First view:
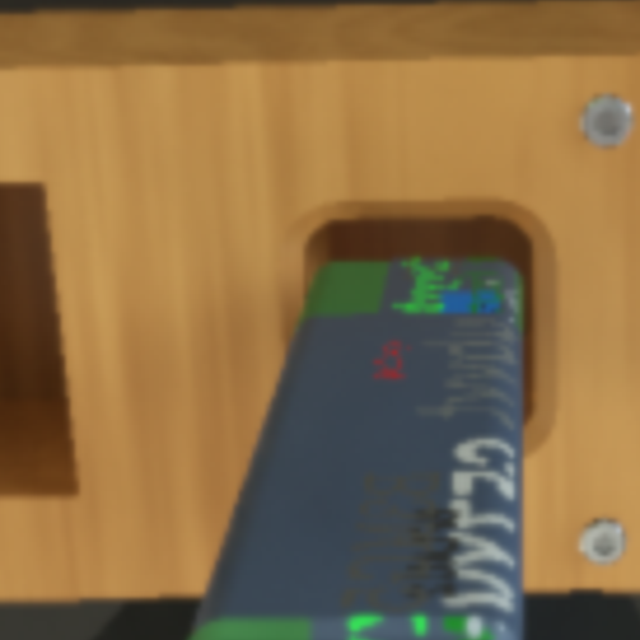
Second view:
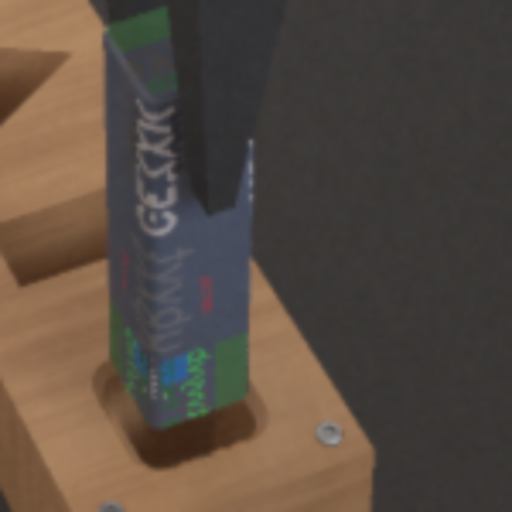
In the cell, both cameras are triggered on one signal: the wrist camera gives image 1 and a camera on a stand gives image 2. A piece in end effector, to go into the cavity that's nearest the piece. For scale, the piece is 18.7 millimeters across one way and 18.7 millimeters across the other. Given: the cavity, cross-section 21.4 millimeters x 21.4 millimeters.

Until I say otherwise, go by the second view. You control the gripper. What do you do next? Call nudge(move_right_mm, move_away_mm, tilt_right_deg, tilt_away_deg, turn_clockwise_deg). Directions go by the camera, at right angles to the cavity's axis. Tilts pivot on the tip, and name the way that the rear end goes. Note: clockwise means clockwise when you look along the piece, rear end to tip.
nudge(0.1, 0.2, 0, 0, 0)
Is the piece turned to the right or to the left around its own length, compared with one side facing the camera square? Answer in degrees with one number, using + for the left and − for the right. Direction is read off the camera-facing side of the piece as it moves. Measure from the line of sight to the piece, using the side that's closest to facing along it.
-25.3
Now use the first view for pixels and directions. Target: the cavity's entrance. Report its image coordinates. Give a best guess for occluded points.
(420, 337)
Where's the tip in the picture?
(419, 360)
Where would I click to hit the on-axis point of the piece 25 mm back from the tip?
(404, 455)
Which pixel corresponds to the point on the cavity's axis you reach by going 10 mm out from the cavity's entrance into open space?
(416, 370)
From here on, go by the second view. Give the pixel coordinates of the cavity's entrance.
(179, 399)
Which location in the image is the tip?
(178, 376)
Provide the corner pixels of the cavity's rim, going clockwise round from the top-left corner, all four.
(95, 373), (209, 333), (264, 425), (148, 467)
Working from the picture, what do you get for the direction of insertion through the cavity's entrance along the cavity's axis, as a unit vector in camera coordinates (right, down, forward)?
[0.05, 0.78, 0.62]
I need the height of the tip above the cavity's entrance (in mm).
6
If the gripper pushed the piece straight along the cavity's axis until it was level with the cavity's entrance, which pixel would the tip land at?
(178, 400)
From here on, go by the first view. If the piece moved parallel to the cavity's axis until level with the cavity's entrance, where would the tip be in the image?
(421, 339)
